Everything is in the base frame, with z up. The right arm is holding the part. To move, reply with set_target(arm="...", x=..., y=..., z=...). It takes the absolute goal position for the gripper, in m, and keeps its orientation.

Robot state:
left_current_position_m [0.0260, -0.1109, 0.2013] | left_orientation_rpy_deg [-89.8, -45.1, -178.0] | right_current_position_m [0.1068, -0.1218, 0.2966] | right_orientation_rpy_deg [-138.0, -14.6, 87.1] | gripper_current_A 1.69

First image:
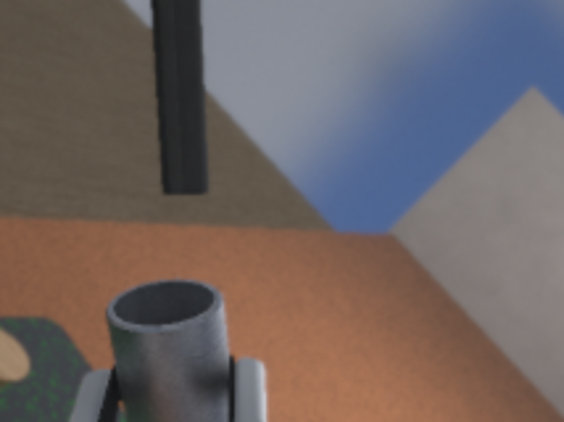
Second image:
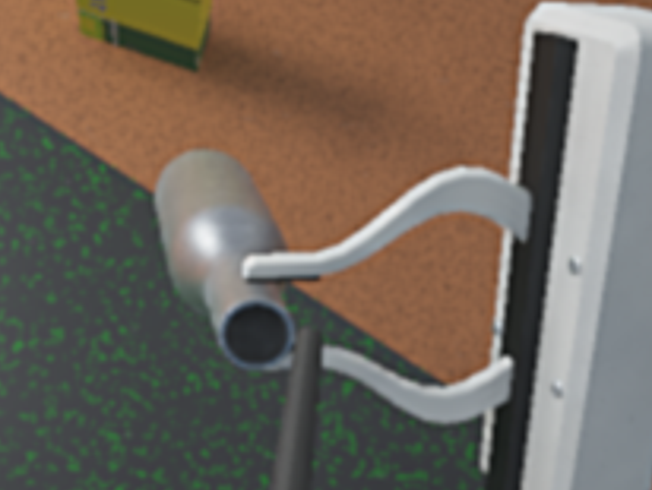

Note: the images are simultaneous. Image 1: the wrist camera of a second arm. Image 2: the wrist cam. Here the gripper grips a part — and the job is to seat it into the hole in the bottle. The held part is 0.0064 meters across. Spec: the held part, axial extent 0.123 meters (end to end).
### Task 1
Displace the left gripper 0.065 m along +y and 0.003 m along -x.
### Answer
set_target(arm="left", x=0.0230, y=-0.0459, z=0.2013)
